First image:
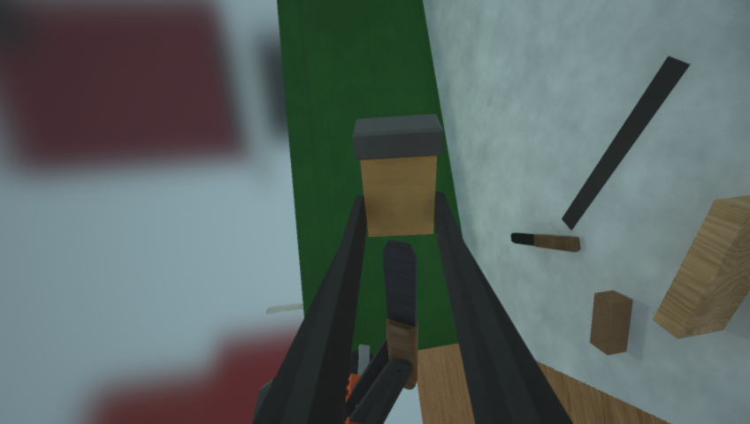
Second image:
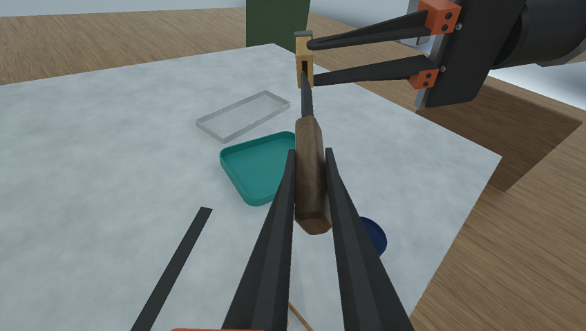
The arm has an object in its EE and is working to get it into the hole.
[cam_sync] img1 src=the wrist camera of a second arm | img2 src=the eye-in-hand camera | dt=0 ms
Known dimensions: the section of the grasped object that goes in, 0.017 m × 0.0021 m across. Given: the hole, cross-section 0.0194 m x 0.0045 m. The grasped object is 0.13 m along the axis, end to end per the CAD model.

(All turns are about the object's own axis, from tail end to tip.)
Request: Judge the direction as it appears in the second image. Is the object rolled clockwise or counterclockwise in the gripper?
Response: counterclockwise
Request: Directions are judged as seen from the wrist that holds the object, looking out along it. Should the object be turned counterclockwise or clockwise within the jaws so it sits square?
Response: clockwise
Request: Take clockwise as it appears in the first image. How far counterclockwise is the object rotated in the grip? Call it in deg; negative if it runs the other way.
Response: -21
